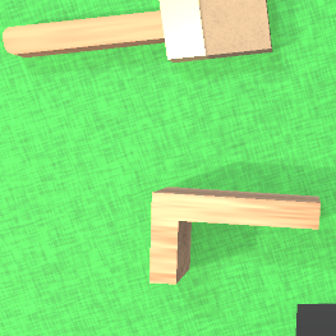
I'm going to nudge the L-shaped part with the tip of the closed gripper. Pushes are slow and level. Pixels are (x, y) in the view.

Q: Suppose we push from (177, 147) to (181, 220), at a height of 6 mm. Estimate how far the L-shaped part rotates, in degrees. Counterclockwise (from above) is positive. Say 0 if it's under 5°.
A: 23
